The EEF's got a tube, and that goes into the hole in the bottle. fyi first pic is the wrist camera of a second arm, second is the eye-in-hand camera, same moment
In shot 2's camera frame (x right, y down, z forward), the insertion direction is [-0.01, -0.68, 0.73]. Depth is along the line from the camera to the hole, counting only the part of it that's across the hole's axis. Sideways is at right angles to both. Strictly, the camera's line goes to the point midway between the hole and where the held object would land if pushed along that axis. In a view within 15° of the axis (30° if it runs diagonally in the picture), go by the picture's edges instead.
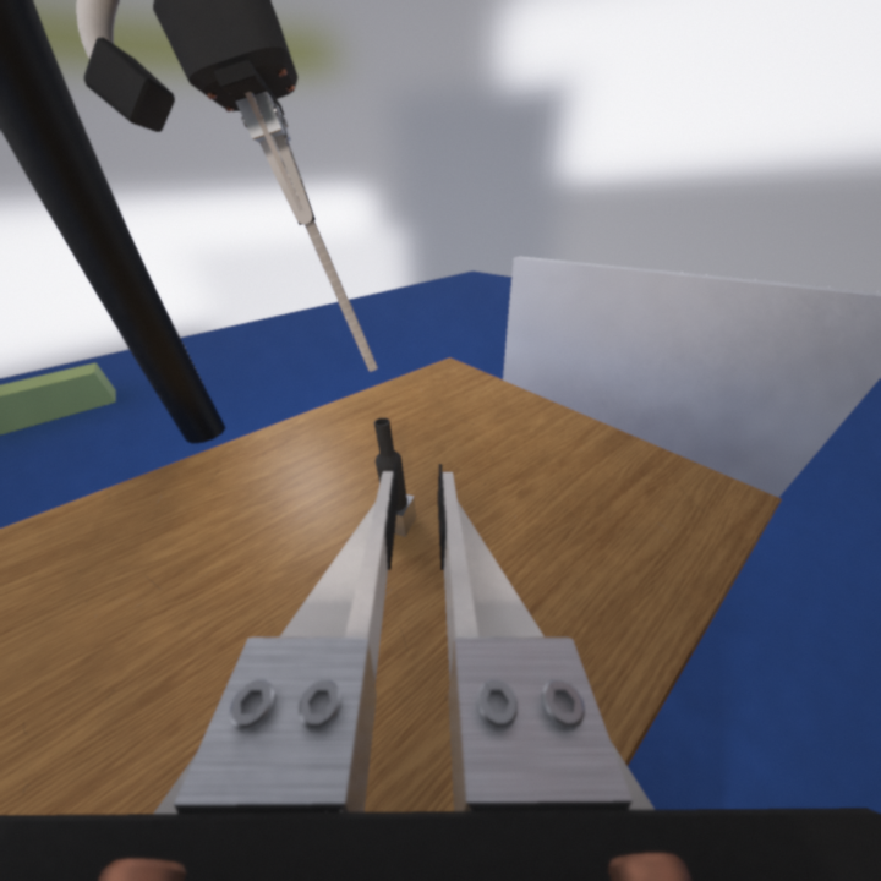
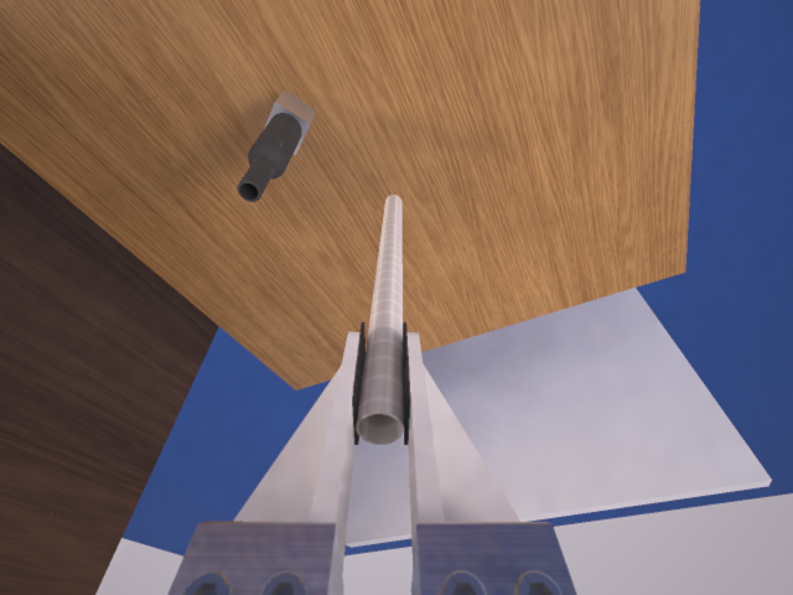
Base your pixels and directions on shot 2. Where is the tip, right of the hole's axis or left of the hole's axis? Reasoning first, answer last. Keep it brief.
Tip at x=393, y=202, hole at x=249, y=191
Gap along the axis ≈ 11.3 mm
Pushed straight in, it lands at x=393, y=192
Its miss has a component of 139.0 px right
Scale that way ≈ 1.87 px/mm
Offset = 139.0 / 1.87 = 74.3 mm
=> Right

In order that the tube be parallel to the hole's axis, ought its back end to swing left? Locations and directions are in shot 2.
No

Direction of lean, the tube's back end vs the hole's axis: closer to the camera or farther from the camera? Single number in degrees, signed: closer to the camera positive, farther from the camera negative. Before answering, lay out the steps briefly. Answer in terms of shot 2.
Tip at x=393, y=202
50 mm back along its center line: x=391, y=236
If it were straight, that would be at x=393, y=260
The difference has a component of 20.0 px closer to the camera
At about 1.98 px/mm, that's 20.0 / 1.98 = 10.1 mm
Its back end leans asin(10.1 / 50) = 12° that way, so its tip points farther from the camera
=> 12
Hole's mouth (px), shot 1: x=381, y=421
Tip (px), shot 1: x=373, y=368
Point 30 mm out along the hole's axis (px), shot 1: x=376, y=388
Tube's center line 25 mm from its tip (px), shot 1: x=362, y=345
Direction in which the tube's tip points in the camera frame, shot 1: [0.27, 0.73, 0.63]
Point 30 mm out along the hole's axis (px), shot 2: x=232, y=220
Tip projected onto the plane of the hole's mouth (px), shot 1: x=374, y=379

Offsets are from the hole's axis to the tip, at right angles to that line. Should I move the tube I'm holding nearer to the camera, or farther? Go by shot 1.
I should move it nearer.
